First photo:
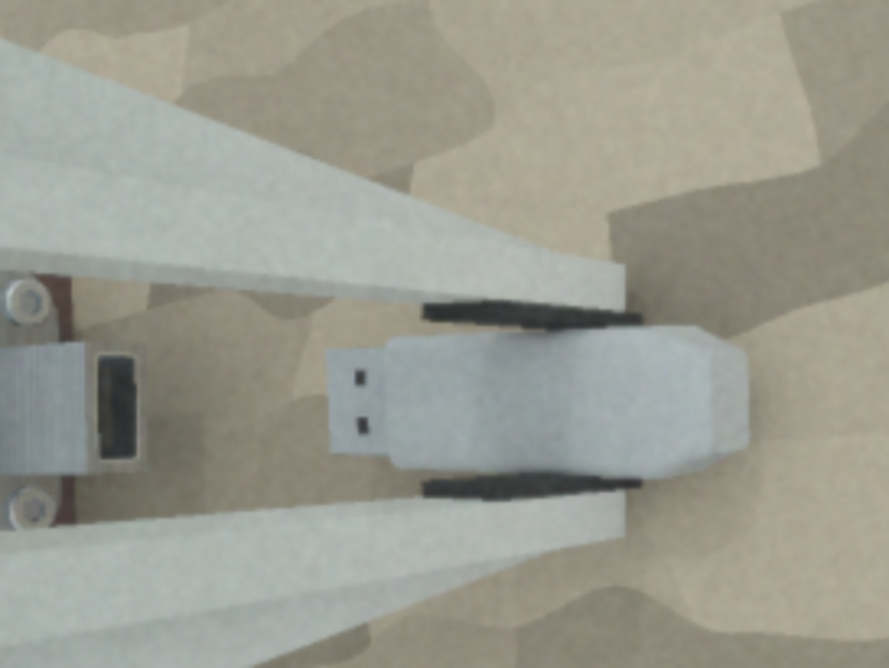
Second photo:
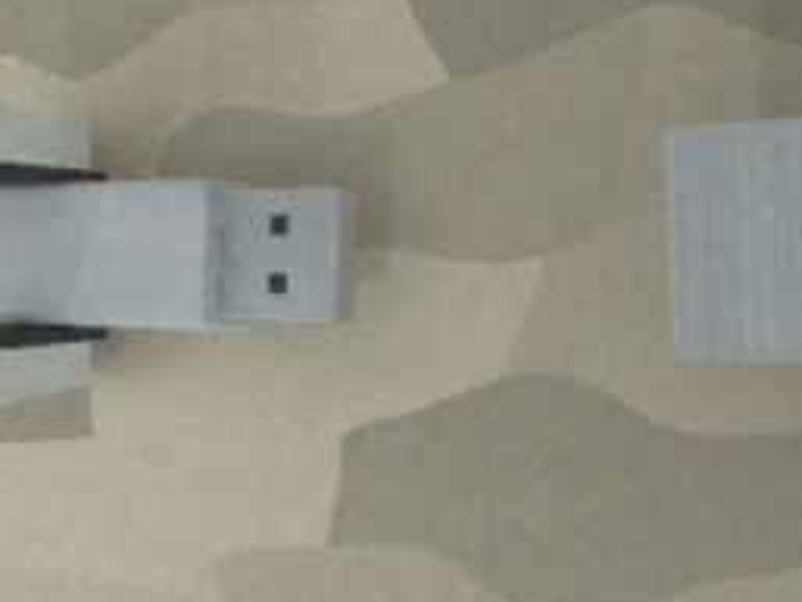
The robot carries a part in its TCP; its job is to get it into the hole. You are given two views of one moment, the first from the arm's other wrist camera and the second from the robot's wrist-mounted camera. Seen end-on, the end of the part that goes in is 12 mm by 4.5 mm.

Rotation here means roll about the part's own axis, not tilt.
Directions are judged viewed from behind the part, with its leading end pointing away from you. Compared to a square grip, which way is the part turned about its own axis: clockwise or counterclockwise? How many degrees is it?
Counterclockwise, 3°
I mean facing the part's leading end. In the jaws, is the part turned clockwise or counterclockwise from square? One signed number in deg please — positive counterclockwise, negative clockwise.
-3
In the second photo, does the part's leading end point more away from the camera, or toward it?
Toward
